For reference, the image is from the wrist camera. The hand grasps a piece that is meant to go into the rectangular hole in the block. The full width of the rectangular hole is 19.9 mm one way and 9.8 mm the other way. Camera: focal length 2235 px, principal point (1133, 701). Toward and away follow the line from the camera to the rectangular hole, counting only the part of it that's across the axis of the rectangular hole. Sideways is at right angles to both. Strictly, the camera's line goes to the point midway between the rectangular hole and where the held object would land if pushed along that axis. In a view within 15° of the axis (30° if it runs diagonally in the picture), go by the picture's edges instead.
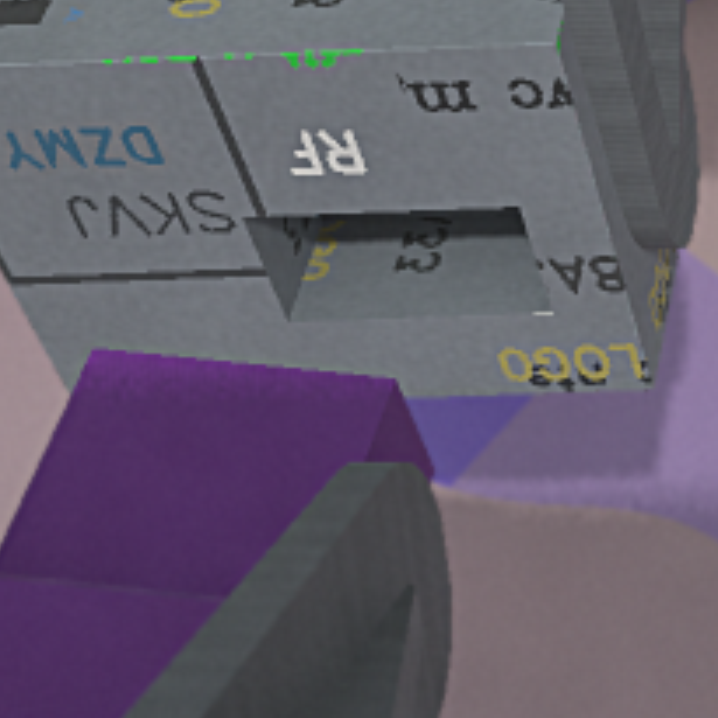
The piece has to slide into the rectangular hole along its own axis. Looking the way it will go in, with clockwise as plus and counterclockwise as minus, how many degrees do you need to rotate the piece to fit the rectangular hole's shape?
-3.1°
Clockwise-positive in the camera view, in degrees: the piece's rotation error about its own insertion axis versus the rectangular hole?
3.1°
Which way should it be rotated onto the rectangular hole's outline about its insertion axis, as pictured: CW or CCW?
CCW
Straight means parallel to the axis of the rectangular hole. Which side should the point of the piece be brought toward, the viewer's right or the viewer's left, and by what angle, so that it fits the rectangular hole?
The viewer's left, 2.9°
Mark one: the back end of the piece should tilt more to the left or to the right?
right
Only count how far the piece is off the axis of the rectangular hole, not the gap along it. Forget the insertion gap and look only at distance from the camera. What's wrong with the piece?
Too close to the camera.
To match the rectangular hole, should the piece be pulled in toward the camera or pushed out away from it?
Pushed out
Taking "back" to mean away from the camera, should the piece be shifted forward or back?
back
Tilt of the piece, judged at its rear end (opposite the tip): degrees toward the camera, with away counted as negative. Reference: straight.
-10.3°
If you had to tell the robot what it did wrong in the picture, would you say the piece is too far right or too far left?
I'd say it's too far left.
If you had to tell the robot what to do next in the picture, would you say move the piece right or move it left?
I'd say move it right.
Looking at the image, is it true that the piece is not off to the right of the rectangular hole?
Yes
